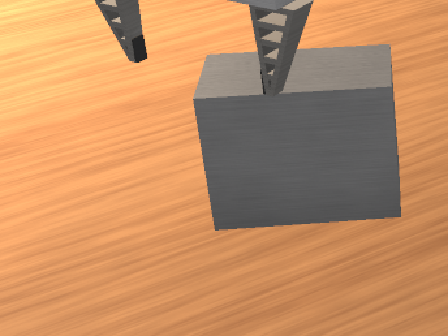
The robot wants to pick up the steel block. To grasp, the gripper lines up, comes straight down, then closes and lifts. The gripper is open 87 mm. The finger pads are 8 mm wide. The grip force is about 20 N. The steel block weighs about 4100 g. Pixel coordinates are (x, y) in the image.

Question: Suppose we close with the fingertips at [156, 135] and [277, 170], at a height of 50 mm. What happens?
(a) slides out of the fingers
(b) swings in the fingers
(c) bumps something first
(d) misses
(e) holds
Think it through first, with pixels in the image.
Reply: Way in: clear.
The fingers overlap it by 33 mm from their tips.
They meet a corner or a slope.
That's too steep for friction to hold.
Answer: a
